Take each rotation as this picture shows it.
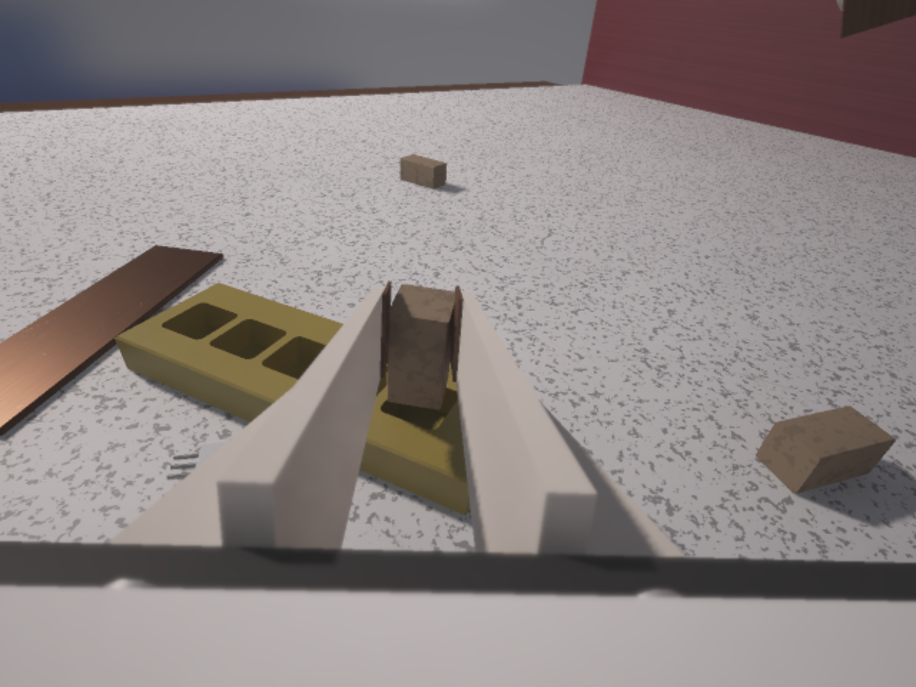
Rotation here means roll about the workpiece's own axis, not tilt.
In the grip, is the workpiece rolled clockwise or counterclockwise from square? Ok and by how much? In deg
10 deg clockwise

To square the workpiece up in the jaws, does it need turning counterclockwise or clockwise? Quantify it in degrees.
10 deg counterclockwise
